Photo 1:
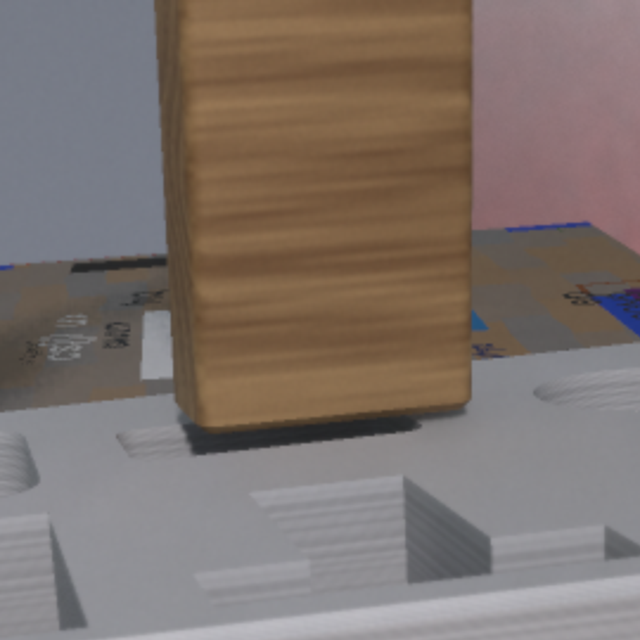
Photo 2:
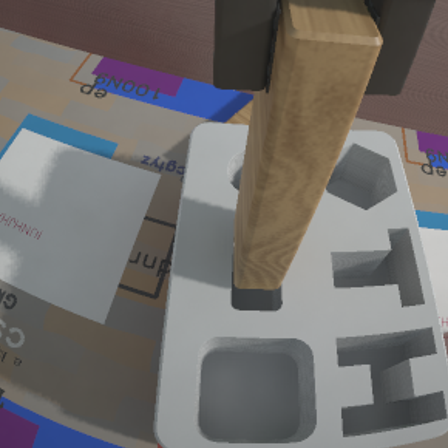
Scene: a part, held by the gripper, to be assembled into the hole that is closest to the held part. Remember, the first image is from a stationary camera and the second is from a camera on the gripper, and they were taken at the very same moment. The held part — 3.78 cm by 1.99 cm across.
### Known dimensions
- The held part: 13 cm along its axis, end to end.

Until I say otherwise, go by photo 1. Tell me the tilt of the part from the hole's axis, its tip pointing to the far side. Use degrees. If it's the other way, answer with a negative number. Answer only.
+2

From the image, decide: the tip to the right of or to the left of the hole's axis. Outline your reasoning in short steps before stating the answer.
Tip at [319, 408], hole at [264, 430]
Gap along the axis ≈ 2.2 mm
Pushed straight in, it lands at [320, 423]
Its miss has a component of 55.9 px right
Scale that way ≈ 7.29 px/mm
Offset = 55.9 / 7.29 = 7.7 mm
Final answer: right

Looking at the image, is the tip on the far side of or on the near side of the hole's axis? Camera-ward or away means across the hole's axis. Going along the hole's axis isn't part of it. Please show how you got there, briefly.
Photo 1: tip at [319, 408], hole at [264, 430]
Photo 2: tip at [256, 252], hole at [256, 269]
Let g be the gap along the axis, d the offset away from photo 1's camera, and s the offset to the right in photo 1
s ≈ 7.7 mm
In photo 1 it looks 2.5 mm out along the axis: 0.98 g + 0.2 d = 2.5
In photo 2 it looks -2.1 mm across the axis (right is positive): -1.0 d + 0.02 s = -2.1
Solving: g = 2.1 mm, d = 2.3 mm
Final answer: far side

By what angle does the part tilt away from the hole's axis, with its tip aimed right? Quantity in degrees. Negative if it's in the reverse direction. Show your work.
Tip at [319, 408]
30 mm back along its center line: [314, 186]
If it were straight, that would be at [307, 186]
The difference has a component of 6.5 px right
At about 7.6 px/mm, that's 6.5 / 7.6 = 0.9 mm
Its back end leans asin(0.9 / 30) = 2° that way, so its tip points left
Final answer: -2
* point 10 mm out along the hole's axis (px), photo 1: [260, 358]
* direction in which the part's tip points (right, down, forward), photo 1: [0.07, 0.95, 0.31]
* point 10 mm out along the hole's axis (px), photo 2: [258, 261]
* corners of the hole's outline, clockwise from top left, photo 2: [233, 230], [280, 232], [282, 311], [230, 309]
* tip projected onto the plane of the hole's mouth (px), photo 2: [255, 253]

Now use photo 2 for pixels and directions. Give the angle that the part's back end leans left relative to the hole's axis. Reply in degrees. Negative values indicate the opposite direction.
-2

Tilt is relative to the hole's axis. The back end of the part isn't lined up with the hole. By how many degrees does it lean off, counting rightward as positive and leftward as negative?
+2°

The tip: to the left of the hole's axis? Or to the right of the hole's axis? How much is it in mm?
left, 2.0 mm

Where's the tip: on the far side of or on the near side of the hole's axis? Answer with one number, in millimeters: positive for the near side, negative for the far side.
-7.7

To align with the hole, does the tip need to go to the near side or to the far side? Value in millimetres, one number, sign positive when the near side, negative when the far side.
+7.7
